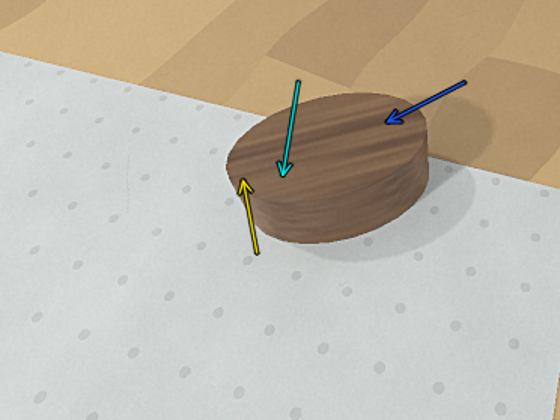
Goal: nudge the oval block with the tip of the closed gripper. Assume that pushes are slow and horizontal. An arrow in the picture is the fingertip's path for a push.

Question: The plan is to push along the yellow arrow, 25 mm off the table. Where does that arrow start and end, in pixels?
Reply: From (257, 253) to (243, 180)

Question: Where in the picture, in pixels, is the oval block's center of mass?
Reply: (335, 166)

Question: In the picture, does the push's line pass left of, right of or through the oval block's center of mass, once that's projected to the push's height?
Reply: Left of it

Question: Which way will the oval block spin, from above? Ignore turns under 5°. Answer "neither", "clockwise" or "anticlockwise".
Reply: clockwise
